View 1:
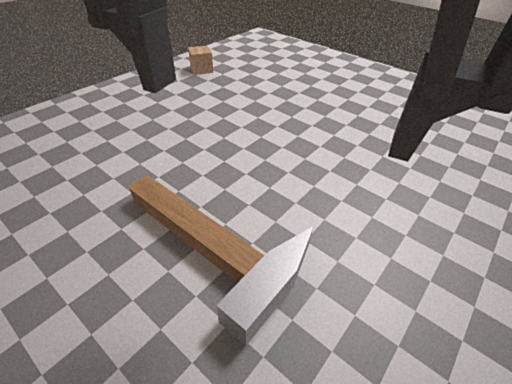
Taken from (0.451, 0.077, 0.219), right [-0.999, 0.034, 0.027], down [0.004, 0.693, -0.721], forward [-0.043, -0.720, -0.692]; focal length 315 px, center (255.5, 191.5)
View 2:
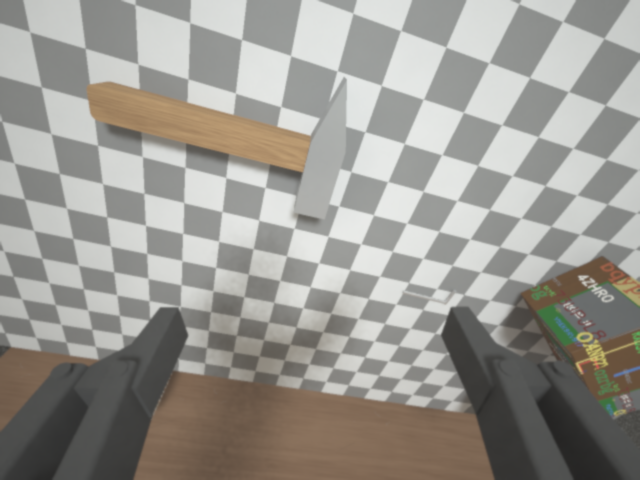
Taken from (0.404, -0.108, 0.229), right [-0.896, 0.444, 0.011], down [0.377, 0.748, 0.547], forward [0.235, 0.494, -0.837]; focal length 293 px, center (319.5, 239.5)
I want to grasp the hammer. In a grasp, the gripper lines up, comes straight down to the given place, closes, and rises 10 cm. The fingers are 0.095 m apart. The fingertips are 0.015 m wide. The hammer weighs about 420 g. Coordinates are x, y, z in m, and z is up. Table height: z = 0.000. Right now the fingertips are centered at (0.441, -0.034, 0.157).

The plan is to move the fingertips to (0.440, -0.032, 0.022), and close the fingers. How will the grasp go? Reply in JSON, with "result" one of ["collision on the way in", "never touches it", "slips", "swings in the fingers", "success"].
{"result": "success"}
